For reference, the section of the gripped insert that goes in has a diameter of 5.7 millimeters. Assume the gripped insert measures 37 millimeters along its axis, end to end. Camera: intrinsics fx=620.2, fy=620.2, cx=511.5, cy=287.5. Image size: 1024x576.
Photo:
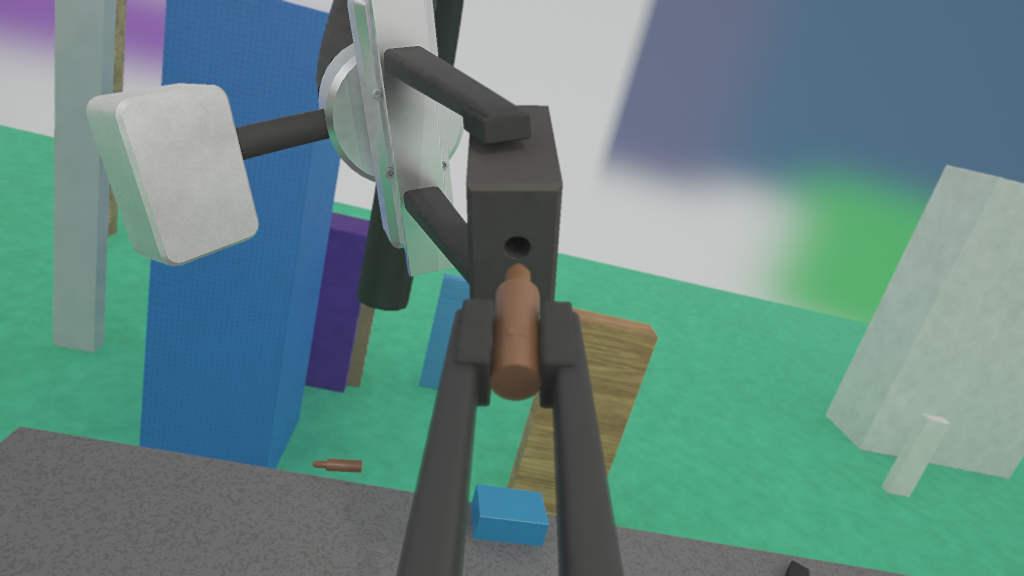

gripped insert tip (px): [518, 268]
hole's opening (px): [517, 247]
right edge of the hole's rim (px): [530, 246]
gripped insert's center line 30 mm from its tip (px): [516, 357]
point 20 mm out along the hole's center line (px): [520, 298]
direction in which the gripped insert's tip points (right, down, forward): [0.02, -0.60, 0.80]
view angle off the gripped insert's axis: 35.1°
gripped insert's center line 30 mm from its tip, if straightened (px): [523, 360]
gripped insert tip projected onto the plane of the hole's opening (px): [516, 242]

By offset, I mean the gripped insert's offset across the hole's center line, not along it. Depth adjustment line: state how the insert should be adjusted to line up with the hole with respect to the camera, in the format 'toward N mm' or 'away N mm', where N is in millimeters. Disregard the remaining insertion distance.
away 1.4 mm

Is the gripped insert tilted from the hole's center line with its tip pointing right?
yes

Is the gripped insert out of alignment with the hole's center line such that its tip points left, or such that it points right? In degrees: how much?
right, 2.7°

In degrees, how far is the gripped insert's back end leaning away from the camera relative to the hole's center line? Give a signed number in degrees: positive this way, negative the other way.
-1.2
